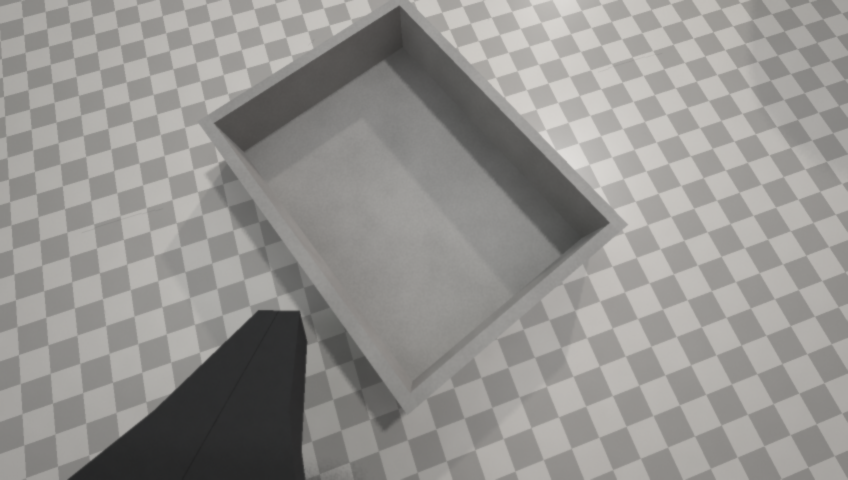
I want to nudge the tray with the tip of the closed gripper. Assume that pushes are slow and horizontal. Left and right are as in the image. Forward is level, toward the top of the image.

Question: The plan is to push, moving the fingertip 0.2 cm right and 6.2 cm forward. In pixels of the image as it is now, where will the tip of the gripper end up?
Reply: (307, 143)

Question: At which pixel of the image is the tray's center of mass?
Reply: (406, 189)

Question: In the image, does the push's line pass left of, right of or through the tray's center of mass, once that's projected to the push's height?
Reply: Left of it

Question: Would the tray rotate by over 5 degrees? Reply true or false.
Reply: true

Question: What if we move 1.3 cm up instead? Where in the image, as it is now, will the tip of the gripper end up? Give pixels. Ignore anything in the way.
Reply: (266, 324)

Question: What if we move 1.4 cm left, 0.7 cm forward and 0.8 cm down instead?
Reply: (255, 301)

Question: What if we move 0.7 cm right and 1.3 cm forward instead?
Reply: (311, 281)
